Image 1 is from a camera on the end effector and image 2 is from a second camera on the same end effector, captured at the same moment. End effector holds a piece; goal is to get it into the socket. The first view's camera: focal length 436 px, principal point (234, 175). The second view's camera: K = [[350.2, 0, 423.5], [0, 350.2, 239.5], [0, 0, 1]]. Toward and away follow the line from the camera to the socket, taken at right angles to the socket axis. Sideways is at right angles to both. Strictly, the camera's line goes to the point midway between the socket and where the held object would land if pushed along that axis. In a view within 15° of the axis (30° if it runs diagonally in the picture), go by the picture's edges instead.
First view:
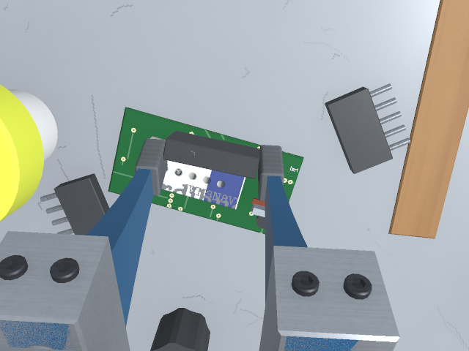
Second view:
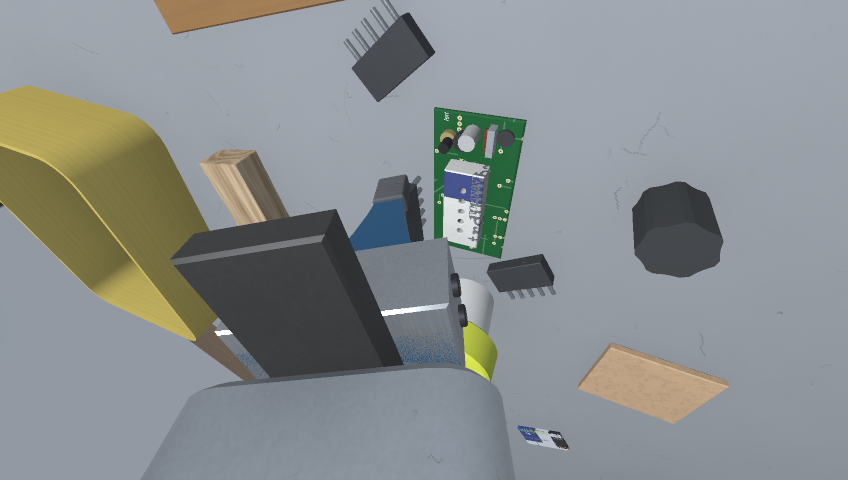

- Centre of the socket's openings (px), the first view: (192, 176)
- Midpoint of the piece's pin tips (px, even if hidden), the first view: (218, 144)
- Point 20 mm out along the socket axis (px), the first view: (183, 196)
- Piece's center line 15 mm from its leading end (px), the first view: (213, 153)
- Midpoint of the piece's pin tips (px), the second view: (421, 199)
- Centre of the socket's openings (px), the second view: (461, 212)
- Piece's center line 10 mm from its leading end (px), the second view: (410, 215)
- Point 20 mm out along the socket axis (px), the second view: (444, 244)
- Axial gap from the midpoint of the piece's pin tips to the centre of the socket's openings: 5.3 mm
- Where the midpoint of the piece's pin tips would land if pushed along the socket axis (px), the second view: (426, 192)
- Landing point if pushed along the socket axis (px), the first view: (219, 140)
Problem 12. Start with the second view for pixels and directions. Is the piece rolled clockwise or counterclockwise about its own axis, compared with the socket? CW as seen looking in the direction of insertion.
Counterclockwise
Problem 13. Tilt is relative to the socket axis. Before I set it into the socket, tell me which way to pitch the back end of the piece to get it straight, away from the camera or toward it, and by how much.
Toward the camera by 3°
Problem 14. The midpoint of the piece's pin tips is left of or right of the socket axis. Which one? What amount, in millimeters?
16.0 mm left
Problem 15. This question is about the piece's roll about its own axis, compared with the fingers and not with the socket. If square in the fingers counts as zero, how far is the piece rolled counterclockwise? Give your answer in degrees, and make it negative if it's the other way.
-9
